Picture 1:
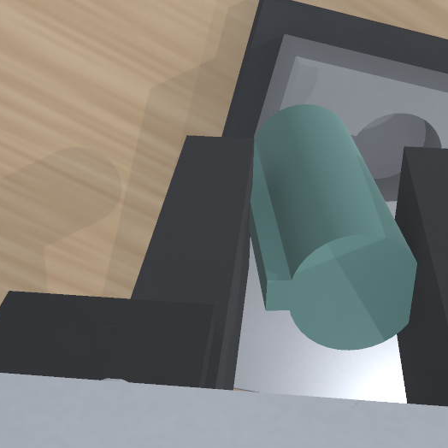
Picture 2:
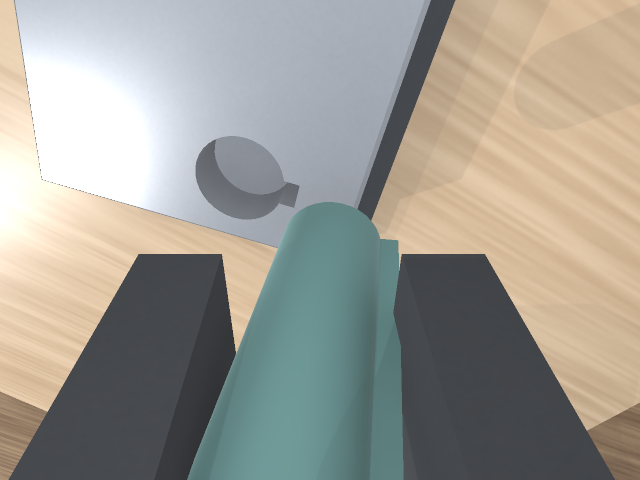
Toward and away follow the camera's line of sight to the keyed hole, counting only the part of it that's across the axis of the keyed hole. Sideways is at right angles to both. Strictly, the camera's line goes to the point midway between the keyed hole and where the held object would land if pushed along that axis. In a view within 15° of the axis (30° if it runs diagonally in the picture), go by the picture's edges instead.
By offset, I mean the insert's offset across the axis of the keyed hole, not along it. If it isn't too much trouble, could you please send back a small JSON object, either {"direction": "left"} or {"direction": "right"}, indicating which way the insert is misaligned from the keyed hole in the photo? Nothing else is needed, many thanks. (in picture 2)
{"direction": "right"}

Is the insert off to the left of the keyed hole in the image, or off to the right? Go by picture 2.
It's off to the right.

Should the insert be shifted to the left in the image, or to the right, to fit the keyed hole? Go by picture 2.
It should be shifted to the left.

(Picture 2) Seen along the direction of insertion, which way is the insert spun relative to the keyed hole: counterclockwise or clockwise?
It's spun counterclockwise.
